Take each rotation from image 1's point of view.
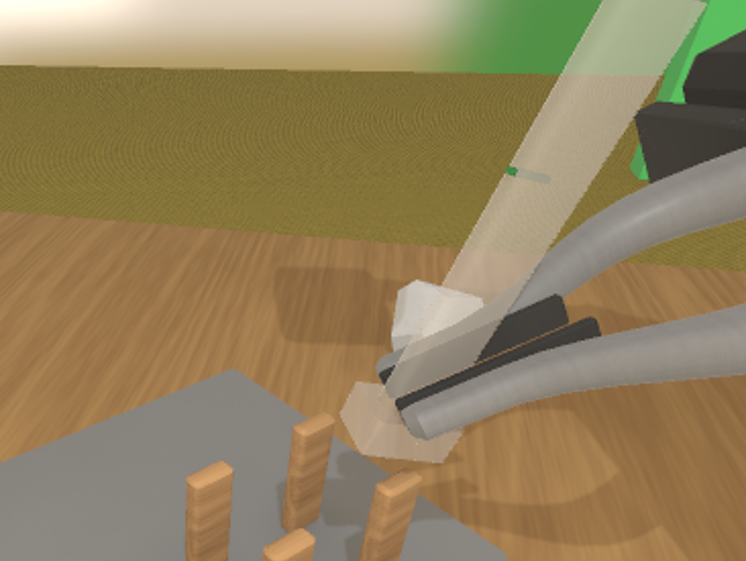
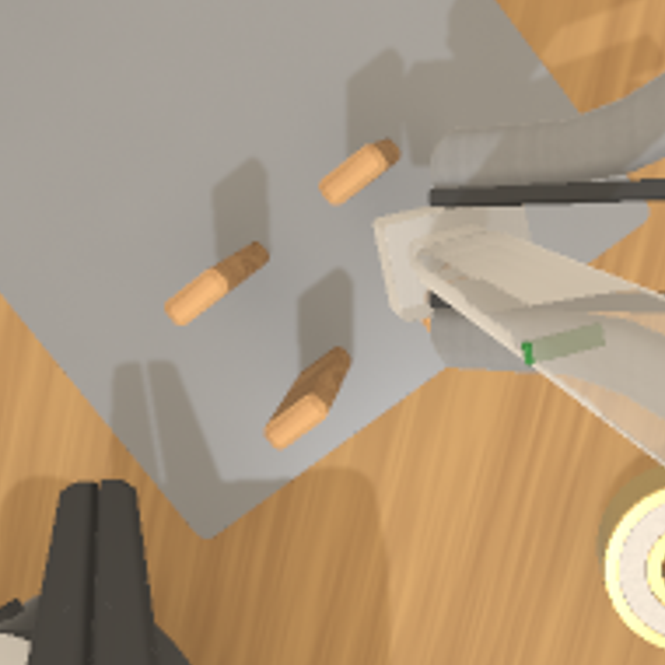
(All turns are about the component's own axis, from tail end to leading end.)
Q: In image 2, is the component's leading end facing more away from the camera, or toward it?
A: away
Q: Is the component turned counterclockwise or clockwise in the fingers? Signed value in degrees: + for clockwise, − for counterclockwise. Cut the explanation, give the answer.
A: -14
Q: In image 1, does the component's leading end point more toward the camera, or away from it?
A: away
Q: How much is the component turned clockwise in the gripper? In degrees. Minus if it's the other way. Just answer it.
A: -14
